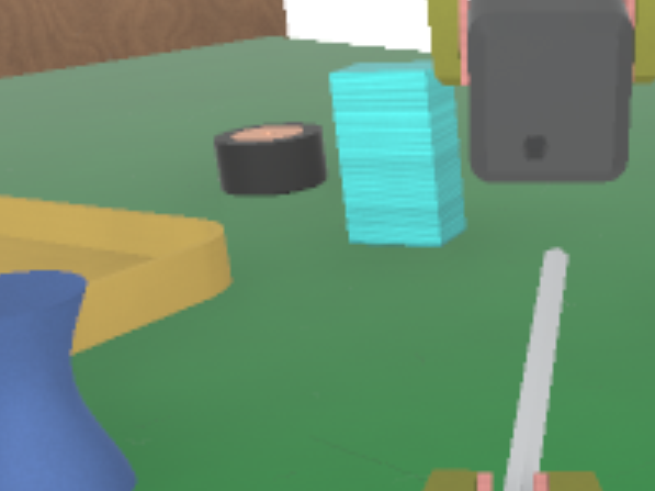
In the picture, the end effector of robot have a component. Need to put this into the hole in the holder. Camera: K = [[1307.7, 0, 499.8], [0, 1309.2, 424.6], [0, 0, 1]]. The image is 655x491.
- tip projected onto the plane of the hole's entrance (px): (543, 151)

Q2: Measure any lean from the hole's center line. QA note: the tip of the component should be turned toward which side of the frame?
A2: Left

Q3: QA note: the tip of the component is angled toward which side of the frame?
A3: Right
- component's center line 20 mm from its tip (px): (542, 342)
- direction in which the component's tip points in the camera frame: [0.10, -0.52, 0.85]

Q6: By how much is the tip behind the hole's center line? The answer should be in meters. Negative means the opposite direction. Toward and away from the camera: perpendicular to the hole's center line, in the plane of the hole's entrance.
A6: 0.0006
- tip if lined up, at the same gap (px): (546, 255)
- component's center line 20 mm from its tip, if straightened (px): (565, 344)

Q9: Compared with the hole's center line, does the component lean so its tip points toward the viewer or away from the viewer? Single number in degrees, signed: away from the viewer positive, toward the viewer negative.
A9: 1.4

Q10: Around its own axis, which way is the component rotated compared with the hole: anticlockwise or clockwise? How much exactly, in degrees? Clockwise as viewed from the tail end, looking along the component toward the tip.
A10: Unclear from this view: probably between 4.0° anticlockwise and 40.0° anticlockwise. A closer look or another angle would help.
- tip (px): (555, 259)
